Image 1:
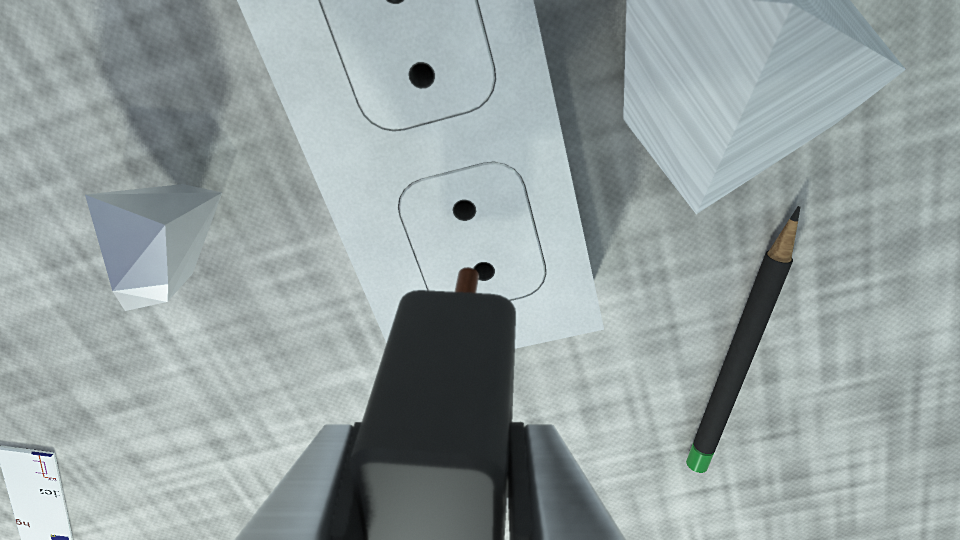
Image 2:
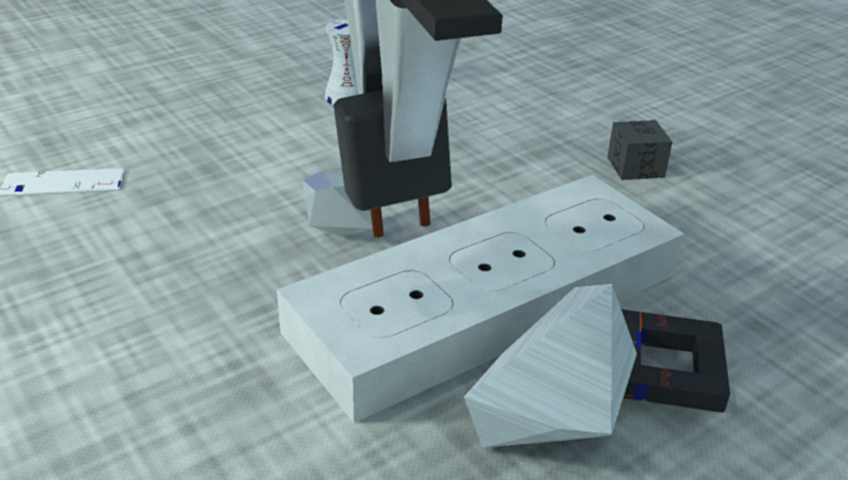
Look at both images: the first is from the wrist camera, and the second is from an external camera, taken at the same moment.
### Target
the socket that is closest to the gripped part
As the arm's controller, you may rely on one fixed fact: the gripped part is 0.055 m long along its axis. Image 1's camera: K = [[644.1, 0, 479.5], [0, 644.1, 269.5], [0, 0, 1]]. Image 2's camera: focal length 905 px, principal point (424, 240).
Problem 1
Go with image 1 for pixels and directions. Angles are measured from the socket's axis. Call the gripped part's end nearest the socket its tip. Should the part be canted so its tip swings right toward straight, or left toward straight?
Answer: Left
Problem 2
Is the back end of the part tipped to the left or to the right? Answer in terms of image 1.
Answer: left
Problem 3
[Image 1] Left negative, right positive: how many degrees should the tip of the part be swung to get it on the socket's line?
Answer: -5°
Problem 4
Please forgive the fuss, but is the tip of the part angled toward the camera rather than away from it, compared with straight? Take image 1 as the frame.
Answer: Yes
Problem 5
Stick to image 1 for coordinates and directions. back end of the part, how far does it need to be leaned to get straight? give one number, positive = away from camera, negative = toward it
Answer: -4°
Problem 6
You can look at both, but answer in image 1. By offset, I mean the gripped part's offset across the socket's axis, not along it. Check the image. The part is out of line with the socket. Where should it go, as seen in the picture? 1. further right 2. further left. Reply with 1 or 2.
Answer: 1
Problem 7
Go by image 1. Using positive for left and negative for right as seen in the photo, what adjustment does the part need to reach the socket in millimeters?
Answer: -0.9 mm
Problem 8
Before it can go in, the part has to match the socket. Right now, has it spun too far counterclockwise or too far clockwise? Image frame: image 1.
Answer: clockwise
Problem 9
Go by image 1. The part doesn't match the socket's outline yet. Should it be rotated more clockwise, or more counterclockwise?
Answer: It should be rotated more counterclockwise.
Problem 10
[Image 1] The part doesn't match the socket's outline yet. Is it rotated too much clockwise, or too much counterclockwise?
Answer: It's rotated too much clockwise.
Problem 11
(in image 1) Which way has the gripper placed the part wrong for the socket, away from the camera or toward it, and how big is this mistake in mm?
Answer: Toward the camera, 2.1 mm.
